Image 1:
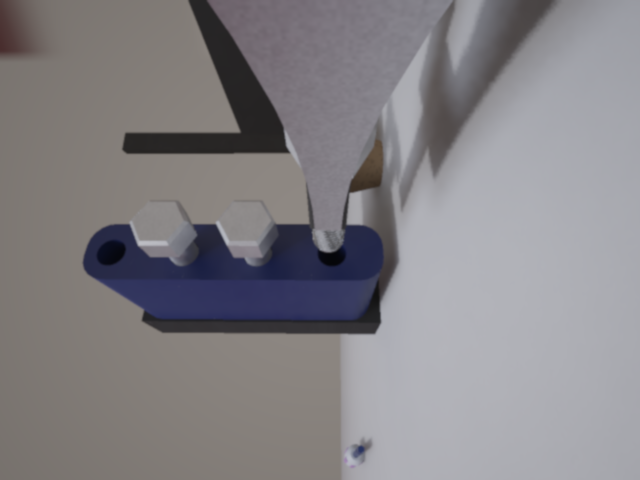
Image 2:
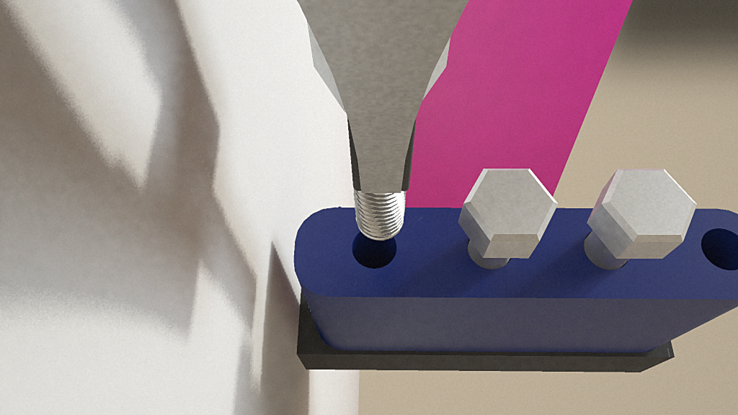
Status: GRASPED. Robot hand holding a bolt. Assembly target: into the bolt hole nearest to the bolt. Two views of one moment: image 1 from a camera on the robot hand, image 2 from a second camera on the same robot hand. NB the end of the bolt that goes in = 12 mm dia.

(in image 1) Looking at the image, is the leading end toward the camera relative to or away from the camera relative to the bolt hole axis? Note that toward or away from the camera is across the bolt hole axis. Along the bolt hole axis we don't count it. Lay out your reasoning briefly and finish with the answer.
Image 1: leading end at (328, 238), bolt hole at (331, 253)
Image 2: leading end at (379, 219), bolt hole at (374, 247)
Let g be the gap along the axis, d the offset away from image 1's camera, and s the offset to the right in image 1
s ≈ -1.5 mm
In image 1 it looks 5.6 mm out along the axis: 0.42 g + 0.91 d + 0.01 s = 5.6
In image 2 it looks 6.8 mm out along the axis: 0.38 g - 0.92 d + 0.04 s = 6.8
Solving: g = 15.6 mm, d = -1.0 mm
Answer: toward

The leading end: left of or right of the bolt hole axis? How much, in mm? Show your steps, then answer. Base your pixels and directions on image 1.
Leading end at (328, 238), bolt hole at (331, 253)
Gap along the axis ≈ 15.6 mm
Pushed straight in, it lands at (328, 255)
Its miss has a component of 3.5 px left
Scale that way ≈ 2.37 px/mm
Offset = 3.5 / 2.37 = 1.5 mm
Answer: left, 1.5 mm
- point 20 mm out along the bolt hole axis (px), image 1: (332, 230)
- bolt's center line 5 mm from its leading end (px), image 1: (328, 232)
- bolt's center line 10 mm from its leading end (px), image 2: (379, 200)
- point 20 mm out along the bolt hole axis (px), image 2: (373, 215)
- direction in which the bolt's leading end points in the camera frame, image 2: [0.02, 0.48, 0.88]
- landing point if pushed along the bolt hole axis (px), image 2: (379, 244)
